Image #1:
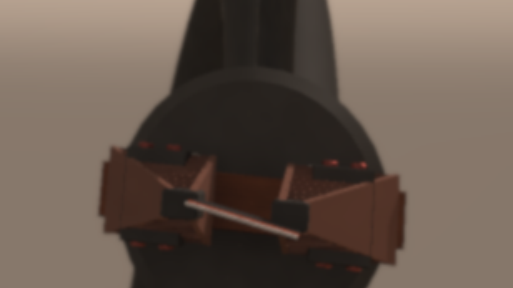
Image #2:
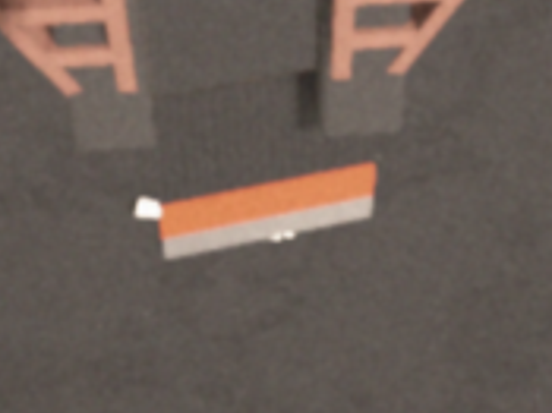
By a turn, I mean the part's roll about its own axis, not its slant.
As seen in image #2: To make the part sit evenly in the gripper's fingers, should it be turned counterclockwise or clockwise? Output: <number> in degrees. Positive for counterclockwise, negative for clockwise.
-11
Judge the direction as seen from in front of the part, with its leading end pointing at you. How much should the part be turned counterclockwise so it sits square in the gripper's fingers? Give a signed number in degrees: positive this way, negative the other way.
11
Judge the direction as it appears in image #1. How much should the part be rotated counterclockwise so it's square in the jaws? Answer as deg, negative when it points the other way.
11
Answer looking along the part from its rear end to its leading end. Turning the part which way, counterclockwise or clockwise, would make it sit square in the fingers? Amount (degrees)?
11° clockwise
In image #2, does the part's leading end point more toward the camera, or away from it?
away
